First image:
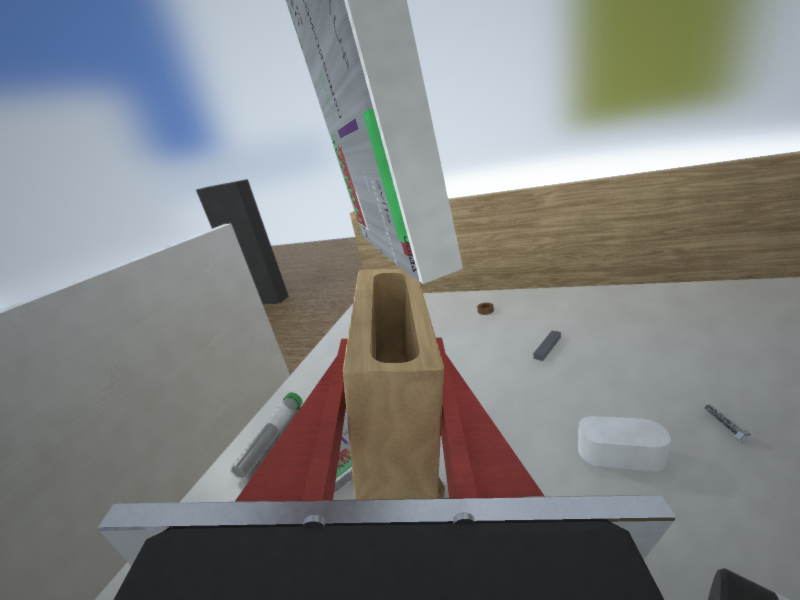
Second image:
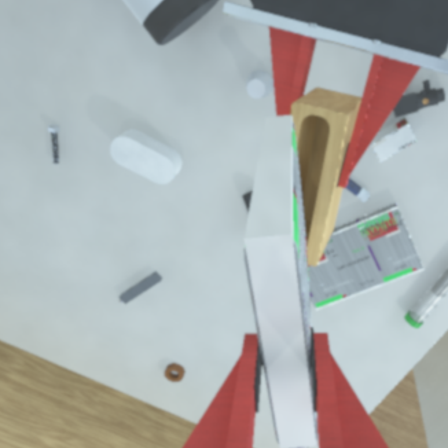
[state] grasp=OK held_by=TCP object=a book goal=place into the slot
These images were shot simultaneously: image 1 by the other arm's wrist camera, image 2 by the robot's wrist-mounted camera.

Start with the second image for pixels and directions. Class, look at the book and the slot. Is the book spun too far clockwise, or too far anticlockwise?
anticlockwise
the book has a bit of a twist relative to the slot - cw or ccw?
ccw
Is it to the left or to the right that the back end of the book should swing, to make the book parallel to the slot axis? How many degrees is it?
Left, 14.5°
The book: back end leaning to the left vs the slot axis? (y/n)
No
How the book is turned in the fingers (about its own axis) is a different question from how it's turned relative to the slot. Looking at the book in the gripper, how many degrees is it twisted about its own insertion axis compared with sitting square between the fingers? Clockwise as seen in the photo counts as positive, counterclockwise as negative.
-5.5°
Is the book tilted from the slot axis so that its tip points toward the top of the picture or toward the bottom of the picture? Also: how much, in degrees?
Up, 2.4°
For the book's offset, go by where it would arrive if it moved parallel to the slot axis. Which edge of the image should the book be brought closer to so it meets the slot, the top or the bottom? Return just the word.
bottom
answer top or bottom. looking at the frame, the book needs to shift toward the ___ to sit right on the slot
bottom
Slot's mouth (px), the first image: (391, 306)
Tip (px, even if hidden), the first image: (399, 247)
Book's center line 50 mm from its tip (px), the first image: (357, 99)
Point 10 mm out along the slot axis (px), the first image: (391, 284)
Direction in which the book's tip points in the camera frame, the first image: [0.26, 0.87, 0.41]
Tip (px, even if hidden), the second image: (287, 195)
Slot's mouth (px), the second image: (304, 188)
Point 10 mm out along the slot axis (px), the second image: (300, 194)
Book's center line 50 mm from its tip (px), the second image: (287, 239)
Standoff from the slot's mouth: 26.6 mm
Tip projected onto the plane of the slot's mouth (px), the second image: (300, 179)
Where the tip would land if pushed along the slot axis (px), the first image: (400, 310)
